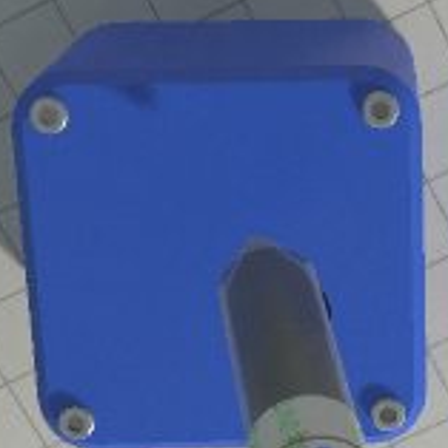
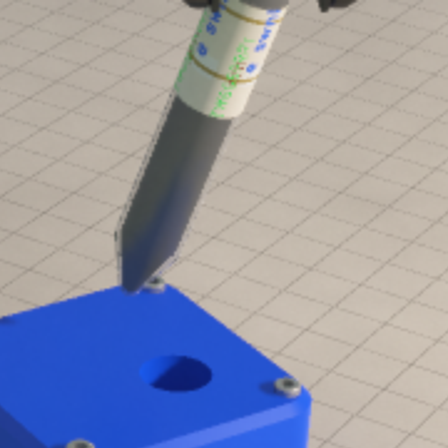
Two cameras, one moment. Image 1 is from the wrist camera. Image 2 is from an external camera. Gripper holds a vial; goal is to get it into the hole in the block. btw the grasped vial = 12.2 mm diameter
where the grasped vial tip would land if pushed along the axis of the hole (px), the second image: (124, 343)
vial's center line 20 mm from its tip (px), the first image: (278, 329)
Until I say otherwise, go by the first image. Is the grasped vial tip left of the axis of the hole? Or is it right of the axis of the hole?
left
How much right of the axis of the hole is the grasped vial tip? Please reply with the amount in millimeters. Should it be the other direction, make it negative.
-5.2
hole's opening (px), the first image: (283, 316)
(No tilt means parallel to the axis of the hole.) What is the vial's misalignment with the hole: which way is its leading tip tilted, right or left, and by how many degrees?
Left, 13 degrees
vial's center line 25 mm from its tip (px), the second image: (174, 178)
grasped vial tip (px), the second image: (127, 291)
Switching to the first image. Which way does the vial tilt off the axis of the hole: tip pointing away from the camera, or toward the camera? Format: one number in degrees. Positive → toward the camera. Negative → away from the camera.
13
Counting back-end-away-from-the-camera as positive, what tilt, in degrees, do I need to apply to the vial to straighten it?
-13 degrees
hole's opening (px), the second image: (175, 373)
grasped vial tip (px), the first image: (257, 245)
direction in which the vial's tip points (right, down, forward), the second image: [-0.32, 0.69, 0.64]
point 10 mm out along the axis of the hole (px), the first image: (279, 340)
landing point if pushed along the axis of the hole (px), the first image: (263, 223)
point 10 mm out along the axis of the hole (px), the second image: (178, 323)
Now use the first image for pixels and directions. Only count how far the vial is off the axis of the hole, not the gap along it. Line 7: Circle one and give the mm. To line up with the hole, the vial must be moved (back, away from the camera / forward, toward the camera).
Back, away from the camera, 12.4 mm
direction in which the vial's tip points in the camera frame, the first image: [-0.23, -0.55, 0.80]
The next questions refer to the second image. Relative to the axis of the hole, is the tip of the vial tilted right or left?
left
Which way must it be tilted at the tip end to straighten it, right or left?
right
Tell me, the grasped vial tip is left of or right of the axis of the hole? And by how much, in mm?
9.4 mm left
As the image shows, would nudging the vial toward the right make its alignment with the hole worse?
No
